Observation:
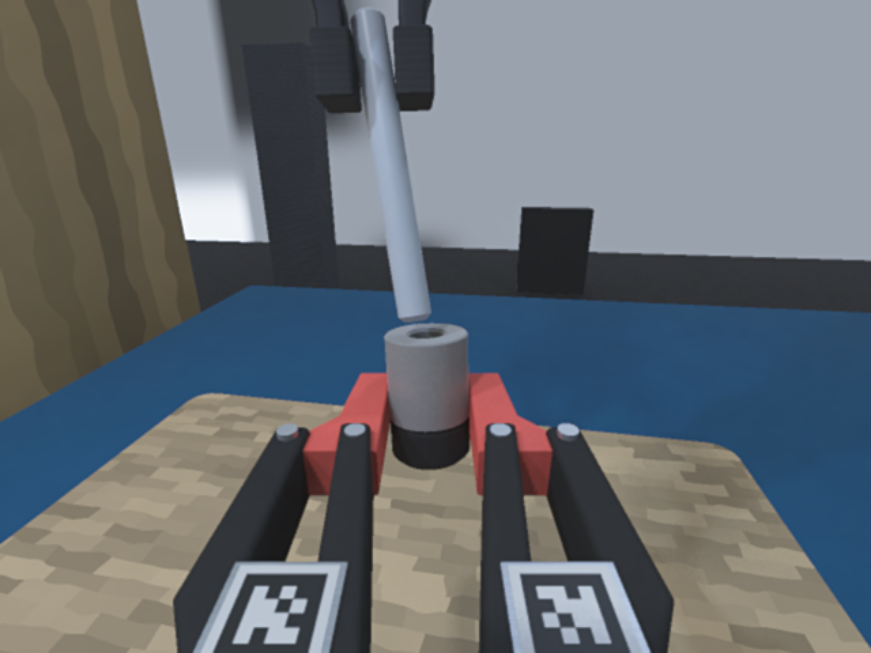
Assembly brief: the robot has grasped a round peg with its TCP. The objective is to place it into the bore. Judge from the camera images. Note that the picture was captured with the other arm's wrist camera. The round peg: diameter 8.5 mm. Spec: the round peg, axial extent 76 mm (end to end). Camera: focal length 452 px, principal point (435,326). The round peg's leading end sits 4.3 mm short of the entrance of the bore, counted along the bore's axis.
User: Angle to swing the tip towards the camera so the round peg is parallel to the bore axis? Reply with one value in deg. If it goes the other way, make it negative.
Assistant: -10

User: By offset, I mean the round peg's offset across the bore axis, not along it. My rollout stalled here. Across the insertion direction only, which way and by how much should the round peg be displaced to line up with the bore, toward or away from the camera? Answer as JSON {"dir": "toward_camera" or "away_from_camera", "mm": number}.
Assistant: {"dir": "away_from_camera", "mm": 3.4}

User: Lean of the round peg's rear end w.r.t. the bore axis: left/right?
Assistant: Left
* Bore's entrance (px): (426,333)
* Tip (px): (415,320)
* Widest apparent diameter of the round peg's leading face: 22 px
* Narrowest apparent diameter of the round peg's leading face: 1 px
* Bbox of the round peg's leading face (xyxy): [405, 318, 426, 322]
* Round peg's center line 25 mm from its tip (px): (400,223)
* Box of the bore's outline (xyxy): [408, 328, 443, 337]
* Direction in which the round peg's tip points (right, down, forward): [0.15, 0.99, 0.07]
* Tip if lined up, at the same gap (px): (425,317)
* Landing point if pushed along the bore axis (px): (416,336)
